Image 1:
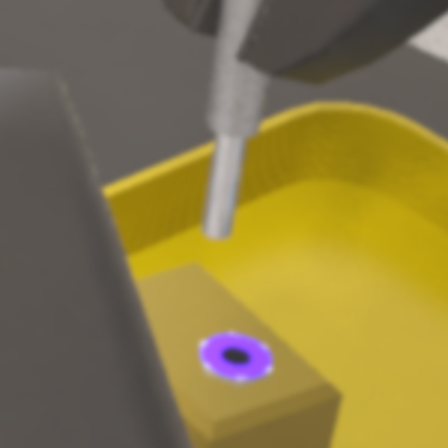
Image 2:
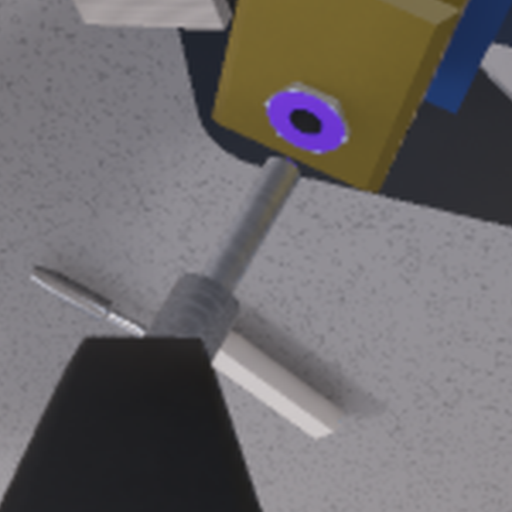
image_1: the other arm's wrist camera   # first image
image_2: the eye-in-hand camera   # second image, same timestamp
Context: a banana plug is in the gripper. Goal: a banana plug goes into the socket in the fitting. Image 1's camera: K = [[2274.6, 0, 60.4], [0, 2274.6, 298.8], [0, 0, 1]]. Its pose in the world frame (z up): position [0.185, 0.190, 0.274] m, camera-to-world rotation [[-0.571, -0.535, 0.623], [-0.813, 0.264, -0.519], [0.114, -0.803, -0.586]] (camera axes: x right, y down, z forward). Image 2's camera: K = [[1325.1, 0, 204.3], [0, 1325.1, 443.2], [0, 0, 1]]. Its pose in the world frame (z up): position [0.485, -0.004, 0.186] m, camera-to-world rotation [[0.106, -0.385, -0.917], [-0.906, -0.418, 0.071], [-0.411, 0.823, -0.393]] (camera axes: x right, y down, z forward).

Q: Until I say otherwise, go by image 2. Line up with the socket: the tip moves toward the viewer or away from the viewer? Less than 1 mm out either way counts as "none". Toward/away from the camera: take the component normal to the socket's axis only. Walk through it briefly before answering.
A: Image 2: tip at (285, 166), socket at (306, 121)
Image 1: tip at (216, 233), socket at (236, 356)
Let g be the gap along the axis, d the offset away from image 2's camera, and s the offset to the right in image 2
s ≈ 0.3 mm
In image 2 it looks 5.0 mm out along the axis: 0.8 g + 0.61 d = 5.0
In image 1 it looks 15.8 mm out along the axis: 0.8 g - 0.47 d + 0.37 s = 15.8
Solving: g = 13.8 mm, d = -9.9 mm
Final answer: away
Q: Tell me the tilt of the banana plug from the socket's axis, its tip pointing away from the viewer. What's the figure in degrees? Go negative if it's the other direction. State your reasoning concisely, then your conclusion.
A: Tip at (285, 166)
20 mm back along its center line: (199, 312)
If it were straight, that would be at (207, 315)
The difference has a component of 1.2 px away from the viewer
At about 4.76 px/mm, that's 1.2 / 4.76 = 0.3 mm
Its back end leans asin(0.3 / 20) = 1° that way, so its tip points toward the viewer
Final answer: -1
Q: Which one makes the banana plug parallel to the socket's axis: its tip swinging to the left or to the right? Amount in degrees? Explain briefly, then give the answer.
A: Tip at (285, 166)
20 mm back along its center line: (199, 312)
If it were straight, that would be at (207, 315)
The difference has a component of 8.8 px to the left
At about 10.06 px/mm, that's 8.8 / 10.06 = 0.9 mm
Its back end leans asin(0.9 / 20) = 3° that way, so its tip points to the right
Final answer: left, 3 degrees
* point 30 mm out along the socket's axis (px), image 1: (273, 171)
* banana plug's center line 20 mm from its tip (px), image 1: (235, 109)
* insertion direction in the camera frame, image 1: [-0.11, 0.80, 0.59]
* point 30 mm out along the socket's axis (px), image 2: (199, 325)
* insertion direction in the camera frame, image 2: [0.41, -0.82, 0.39]
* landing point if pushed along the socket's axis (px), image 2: (334, 73)
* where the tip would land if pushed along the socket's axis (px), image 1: (201, 314)
